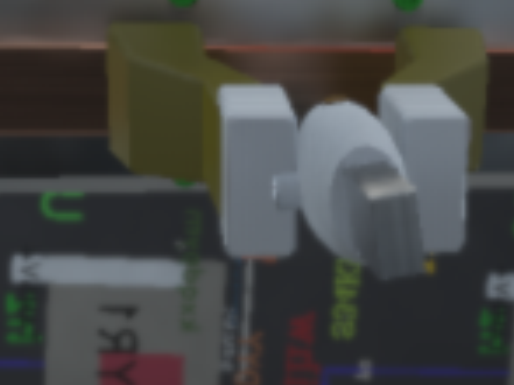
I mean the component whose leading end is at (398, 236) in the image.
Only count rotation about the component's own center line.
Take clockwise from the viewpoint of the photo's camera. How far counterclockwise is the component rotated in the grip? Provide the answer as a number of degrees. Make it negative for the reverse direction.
+9

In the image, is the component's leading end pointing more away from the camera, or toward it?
Toward

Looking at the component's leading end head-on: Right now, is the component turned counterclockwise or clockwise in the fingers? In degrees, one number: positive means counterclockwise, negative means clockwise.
+9
